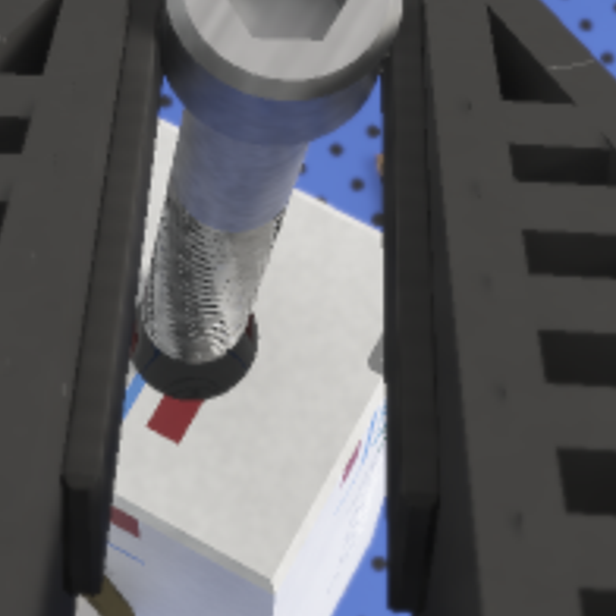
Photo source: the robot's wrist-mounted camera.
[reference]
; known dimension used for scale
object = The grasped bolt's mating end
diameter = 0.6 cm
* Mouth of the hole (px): [193, 337]
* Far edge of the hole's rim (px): [190, 276]
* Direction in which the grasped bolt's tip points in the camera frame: [-0.11, 0.39, 0.92]
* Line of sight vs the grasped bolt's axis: 19°
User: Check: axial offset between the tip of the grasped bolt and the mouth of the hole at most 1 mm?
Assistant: Yes
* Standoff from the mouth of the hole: 0.4 mm
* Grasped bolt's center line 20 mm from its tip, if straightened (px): [188, 184]
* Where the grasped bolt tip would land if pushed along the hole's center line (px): [193, 317]
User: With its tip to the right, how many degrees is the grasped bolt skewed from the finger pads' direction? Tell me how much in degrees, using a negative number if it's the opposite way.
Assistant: -6
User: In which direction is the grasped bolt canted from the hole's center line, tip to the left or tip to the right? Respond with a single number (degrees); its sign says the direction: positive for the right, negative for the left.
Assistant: -6
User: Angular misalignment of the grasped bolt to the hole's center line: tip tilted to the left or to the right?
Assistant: Left
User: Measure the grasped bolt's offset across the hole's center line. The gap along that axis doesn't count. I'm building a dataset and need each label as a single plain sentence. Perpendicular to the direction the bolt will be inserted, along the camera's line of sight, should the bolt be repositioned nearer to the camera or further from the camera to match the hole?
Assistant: It should be repositioned nearer to the camera.
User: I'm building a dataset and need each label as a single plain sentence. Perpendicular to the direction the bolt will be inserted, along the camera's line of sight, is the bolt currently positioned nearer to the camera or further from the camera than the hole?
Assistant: It is positioned further from the camera.
